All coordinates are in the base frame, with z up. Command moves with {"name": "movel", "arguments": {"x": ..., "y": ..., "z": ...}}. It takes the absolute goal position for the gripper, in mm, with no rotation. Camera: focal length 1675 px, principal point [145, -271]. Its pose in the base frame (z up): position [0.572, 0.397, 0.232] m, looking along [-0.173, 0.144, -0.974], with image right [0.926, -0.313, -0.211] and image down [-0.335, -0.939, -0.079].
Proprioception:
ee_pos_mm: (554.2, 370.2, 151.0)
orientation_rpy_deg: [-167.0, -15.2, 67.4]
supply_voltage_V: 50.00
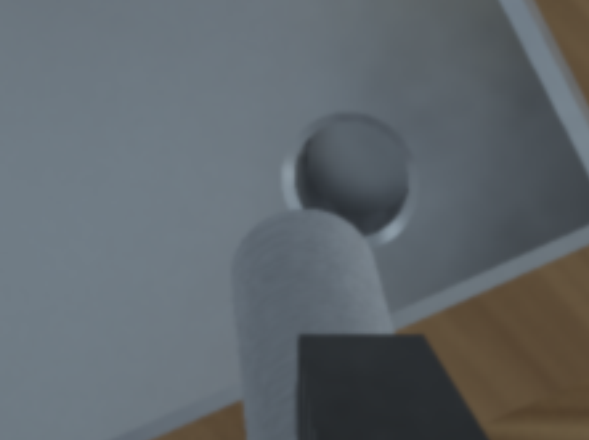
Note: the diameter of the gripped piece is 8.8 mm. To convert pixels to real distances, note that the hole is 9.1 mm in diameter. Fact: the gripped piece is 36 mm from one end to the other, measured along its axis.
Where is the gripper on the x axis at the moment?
554.2

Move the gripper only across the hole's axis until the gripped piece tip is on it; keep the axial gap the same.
{"name": "movel", "arguments": {"x": 554.1, "y": 370.2, "z": 151.0}}
